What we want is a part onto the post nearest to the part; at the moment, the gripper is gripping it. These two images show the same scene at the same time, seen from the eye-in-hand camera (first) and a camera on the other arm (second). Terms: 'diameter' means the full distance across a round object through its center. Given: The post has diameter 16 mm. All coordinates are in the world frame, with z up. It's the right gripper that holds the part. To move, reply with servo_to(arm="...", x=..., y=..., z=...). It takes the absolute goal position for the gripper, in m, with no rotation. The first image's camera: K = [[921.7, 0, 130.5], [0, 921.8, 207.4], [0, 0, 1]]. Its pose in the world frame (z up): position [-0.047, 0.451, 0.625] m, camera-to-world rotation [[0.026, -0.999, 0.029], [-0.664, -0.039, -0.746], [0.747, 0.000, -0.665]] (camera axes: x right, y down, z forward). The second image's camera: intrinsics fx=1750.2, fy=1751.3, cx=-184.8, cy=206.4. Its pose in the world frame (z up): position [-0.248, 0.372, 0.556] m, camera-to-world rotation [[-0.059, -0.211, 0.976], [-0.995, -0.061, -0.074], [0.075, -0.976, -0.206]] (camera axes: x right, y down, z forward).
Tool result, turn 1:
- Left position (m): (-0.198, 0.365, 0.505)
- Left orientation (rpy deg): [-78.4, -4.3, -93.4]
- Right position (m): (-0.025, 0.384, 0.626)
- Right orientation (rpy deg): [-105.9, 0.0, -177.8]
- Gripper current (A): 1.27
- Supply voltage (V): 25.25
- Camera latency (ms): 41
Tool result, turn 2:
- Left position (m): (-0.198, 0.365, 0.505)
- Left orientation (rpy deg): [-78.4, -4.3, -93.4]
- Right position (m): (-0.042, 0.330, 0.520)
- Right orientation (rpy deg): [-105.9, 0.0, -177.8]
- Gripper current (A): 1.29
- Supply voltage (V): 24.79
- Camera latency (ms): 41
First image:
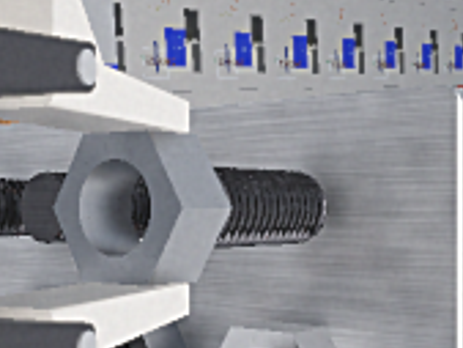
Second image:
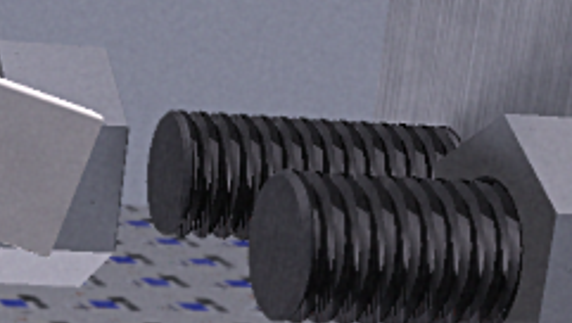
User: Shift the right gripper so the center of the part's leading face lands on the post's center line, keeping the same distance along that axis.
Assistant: servo_to(arm="right", x=-0.042, y=0.330, z=0.520)
